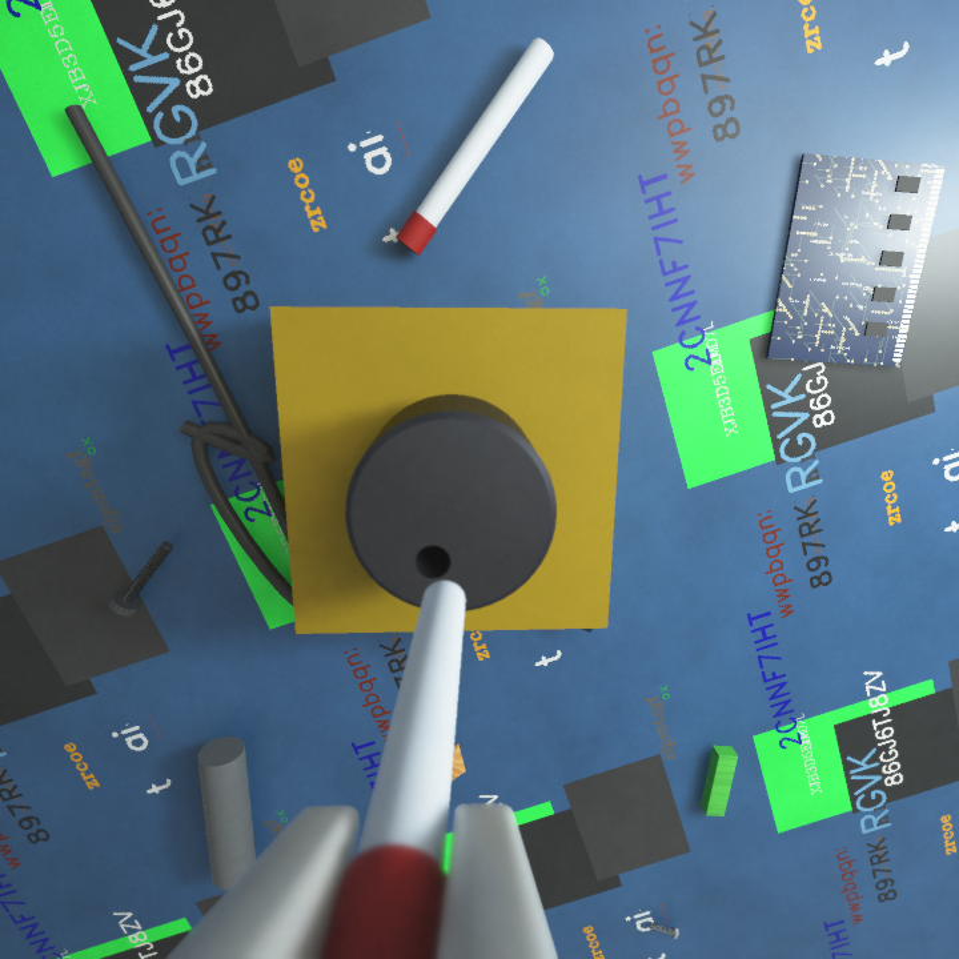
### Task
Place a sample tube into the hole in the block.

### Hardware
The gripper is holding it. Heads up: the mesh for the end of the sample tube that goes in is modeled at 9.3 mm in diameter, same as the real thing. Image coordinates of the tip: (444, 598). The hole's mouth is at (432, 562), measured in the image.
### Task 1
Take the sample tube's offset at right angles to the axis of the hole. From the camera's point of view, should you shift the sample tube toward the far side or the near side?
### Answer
The far side
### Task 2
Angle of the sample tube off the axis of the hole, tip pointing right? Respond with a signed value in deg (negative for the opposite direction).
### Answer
3
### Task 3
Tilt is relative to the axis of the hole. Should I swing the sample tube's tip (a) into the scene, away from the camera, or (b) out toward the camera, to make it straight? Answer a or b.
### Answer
b
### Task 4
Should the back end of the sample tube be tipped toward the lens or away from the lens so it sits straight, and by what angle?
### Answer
Away from the lens, 3°
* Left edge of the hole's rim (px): (415, 561)
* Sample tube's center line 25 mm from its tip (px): (435, 653)
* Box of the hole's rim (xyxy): [415, 545, 450, 578]
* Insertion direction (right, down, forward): [-0.05, -0.24, 0.97]
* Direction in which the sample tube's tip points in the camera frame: [0.00, -0.19, 0.98]
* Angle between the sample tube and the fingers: 1°
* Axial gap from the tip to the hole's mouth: 35 mm
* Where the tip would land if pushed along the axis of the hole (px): (446, 542)
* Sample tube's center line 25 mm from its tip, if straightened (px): (442, 660)
